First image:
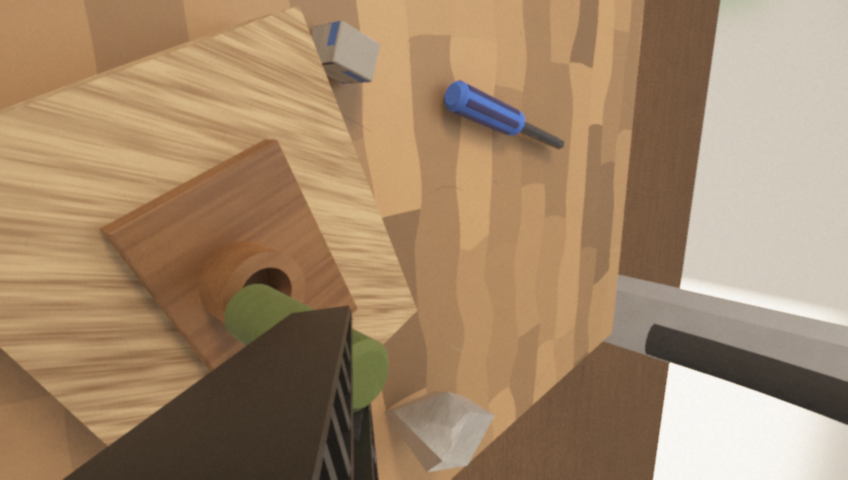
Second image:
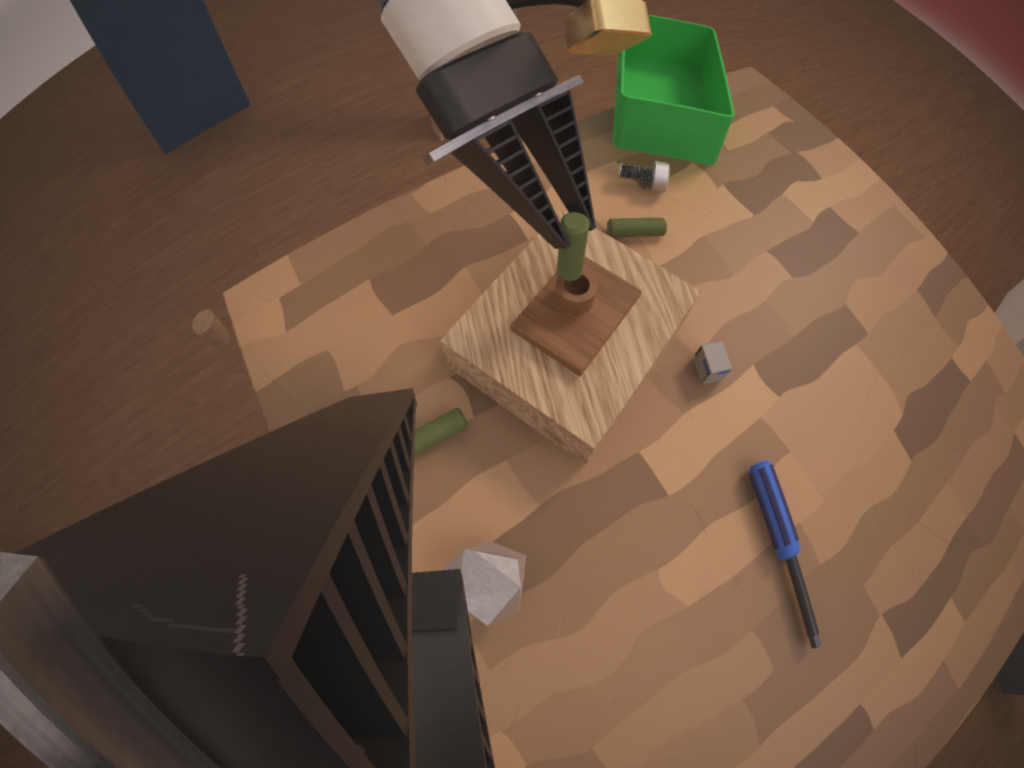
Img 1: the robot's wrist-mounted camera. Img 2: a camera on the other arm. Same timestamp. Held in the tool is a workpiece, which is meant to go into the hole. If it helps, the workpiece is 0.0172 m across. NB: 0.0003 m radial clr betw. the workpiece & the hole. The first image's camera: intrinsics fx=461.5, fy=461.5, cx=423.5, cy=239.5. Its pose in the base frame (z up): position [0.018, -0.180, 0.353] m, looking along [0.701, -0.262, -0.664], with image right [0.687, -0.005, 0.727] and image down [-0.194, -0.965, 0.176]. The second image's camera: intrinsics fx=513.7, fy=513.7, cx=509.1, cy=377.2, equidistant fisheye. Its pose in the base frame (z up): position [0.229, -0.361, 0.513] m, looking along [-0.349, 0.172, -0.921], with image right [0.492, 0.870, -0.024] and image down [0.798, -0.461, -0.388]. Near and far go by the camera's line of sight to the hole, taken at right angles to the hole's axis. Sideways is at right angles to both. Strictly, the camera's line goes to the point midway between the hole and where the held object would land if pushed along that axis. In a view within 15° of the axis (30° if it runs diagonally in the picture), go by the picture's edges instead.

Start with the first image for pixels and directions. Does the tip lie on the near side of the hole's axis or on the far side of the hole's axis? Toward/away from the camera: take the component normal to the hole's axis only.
Near side
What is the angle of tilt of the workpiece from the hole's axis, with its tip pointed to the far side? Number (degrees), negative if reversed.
-1
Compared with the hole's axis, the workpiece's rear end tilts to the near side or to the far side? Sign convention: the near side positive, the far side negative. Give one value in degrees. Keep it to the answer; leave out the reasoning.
-1
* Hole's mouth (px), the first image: [267, 294]
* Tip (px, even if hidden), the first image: [250, 310]
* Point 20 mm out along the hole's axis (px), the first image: [301, 312]
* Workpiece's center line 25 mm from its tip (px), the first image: [295, 337]
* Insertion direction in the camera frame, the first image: [-0.73, -0.18, 0.66]
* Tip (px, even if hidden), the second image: [569, 271]
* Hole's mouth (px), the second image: [576, 284]
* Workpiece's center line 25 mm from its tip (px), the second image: [571, 249]
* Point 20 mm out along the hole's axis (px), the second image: [579, 267]
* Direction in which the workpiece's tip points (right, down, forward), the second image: [0.03, 0.38, 0.92]
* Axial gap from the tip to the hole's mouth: 5 mm
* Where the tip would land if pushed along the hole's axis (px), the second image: [568, 276]
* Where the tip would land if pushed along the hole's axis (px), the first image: [242, 305]
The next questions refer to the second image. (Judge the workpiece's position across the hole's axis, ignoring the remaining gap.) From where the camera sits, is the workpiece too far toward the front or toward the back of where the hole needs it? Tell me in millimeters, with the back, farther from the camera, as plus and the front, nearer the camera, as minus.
+6 mm
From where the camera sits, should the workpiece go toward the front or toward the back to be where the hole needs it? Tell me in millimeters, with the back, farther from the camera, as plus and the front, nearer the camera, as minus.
-6 mm
